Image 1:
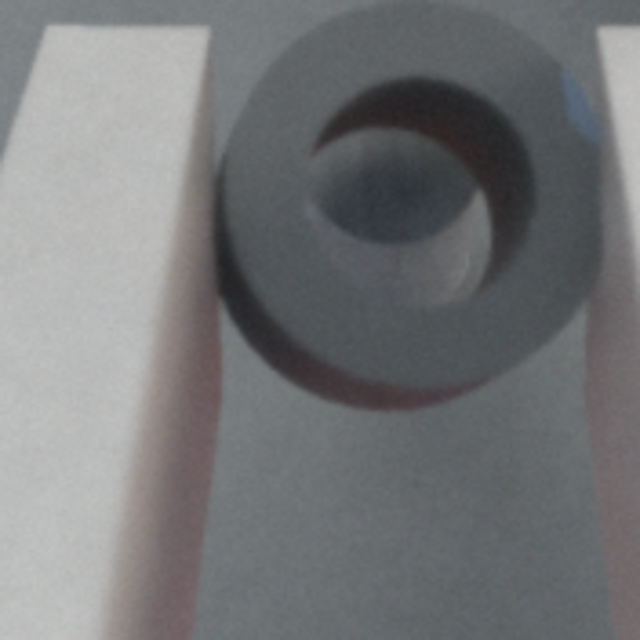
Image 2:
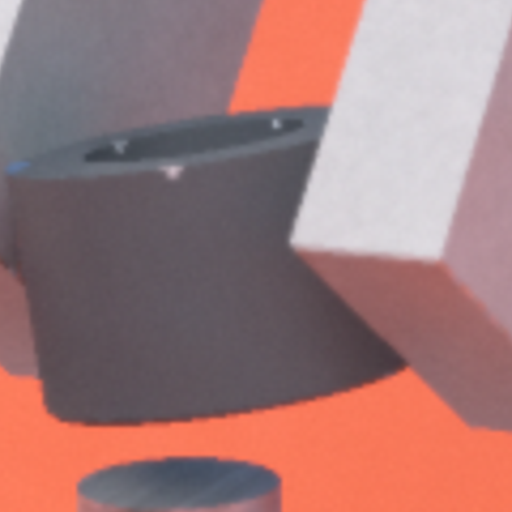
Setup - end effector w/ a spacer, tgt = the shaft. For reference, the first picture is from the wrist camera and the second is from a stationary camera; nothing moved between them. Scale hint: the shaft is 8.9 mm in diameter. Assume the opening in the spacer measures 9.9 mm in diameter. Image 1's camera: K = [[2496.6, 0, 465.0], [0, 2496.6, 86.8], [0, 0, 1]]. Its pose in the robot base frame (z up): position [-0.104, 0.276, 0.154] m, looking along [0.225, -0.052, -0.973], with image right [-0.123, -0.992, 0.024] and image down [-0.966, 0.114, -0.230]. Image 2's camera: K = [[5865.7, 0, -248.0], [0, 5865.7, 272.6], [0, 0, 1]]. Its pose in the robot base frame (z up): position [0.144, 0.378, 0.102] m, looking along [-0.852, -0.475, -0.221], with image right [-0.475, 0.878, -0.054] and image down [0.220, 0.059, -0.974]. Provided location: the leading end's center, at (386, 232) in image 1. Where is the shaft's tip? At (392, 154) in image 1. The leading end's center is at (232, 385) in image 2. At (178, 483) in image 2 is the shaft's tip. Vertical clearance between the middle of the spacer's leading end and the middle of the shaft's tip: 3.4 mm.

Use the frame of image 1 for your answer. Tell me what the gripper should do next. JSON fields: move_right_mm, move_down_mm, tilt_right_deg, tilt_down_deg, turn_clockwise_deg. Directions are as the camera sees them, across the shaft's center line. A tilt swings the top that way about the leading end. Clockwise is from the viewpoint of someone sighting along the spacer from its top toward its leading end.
{"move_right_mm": 0.2, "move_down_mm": -4.4, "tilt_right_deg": -8, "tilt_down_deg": -1, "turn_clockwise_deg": 0}
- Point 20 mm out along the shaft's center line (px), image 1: (390, 53)
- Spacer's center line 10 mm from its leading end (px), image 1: (418, 194)
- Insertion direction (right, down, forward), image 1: [-0.02, 0.23, 0.97]
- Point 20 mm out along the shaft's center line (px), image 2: (160, 29)
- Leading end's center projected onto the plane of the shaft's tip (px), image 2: (235, 459)
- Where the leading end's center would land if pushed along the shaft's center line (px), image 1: (386, 244)

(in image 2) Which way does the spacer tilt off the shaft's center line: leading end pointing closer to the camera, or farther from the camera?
Closer

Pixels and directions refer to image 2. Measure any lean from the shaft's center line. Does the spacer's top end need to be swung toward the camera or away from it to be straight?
The top end needs to be swung toward the camera.
